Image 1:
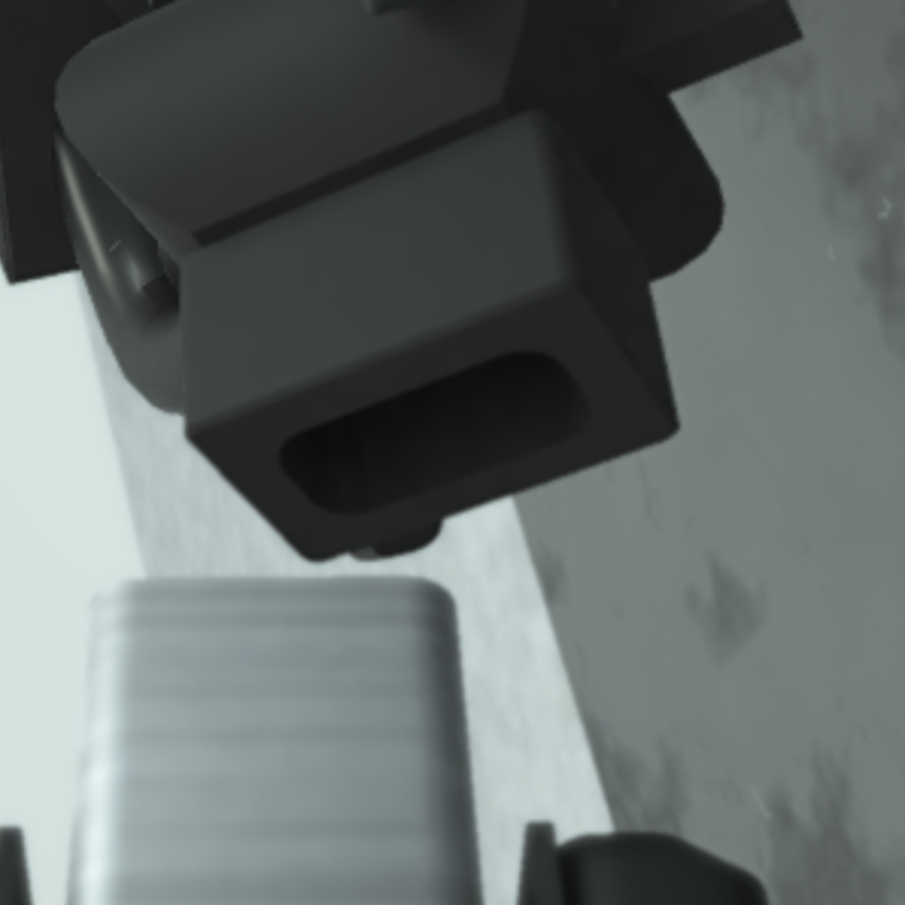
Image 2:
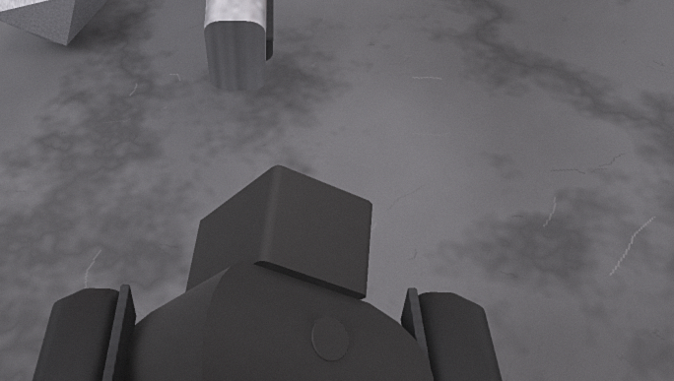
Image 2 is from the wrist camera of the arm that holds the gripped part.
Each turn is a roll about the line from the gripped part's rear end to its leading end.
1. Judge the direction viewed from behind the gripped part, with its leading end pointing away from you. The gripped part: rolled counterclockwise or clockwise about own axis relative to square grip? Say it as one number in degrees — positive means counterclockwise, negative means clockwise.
-29
